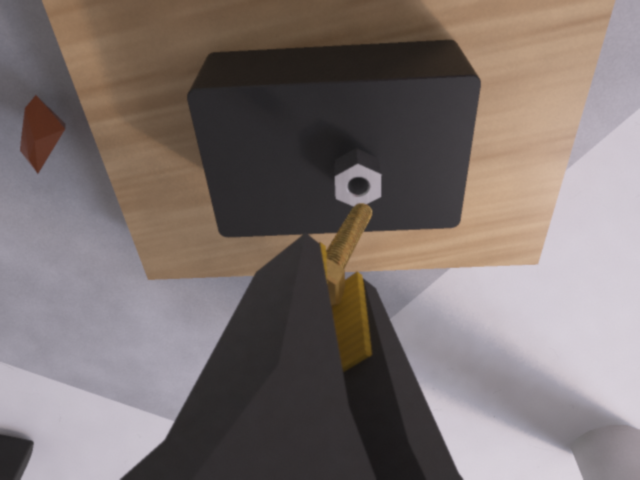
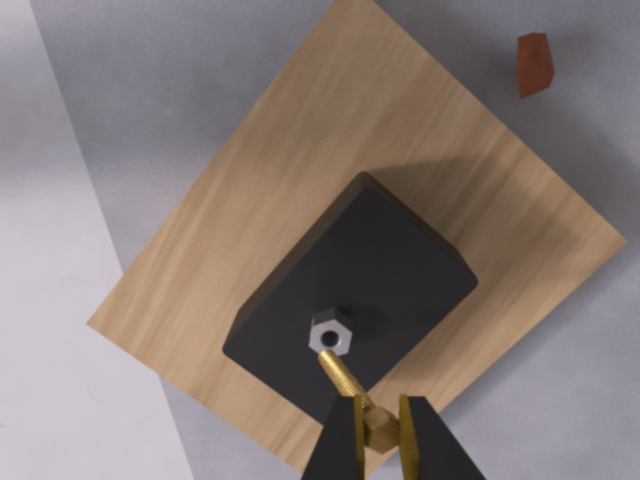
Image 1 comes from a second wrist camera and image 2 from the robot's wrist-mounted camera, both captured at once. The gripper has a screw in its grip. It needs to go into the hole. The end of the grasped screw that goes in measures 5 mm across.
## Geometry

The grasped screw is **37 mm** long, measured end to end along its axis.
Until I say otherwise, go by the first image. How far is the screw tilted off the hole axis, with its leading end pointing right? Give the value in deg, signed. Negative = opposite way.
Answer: 15

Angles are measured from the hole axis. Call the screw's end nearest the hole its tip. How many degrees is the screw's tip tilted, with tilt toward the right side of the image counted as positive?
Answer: 15°

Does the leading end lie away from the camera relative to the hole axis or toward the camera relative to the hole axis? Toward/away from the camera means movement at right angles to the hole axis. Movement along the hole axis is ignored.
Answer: away

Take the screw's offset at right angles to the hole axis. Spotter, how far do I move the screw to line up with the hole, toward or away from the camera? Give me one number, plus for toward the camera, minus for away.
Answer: +0.8 mm

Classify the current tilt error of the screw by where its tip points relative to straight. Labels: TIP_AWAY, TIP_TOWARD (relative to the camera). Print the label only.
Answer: TIP_AWAY

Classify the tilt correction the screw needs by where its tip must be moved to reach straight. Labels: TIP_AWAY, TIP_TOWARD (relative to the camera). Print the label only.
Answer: TIP_TOWARD

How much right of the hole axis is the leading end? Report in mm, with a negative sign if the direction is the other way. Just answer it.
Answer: 0.4

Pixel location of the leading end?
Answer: [362, 211]

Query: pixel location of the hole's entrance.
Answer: [358, 186]

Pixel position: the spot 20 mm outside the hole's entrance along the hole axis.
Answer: [363, 236]

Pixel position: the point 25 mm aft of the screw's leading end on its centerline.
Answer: [334, 260]

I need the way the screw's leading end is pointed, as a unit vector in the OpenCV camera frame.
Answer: [0.28, -0.42, 0.86]

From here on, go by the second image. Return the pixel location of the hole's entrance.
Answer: [330, 339]

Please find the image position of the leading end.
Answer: [326, 356]

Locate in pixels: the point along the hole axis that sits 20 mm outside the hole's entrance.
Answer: [329, 378]

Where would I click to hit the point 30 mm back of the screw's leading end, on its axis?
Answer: [371, 418]

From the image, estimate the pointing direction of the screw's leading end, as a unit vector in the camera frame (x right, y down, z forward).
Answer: [-0.32, -0.23, 0.92]

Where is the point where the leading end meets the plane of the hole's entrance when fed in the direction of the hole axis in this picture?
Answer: [327, 338]

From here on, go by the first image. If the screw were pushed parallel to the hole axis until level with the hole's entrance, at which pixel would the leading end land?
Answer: [359, 189]

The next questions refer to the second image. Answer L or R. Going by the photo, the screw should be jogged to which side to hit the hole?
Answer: R

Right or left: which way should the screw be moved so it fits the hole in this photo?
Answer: right
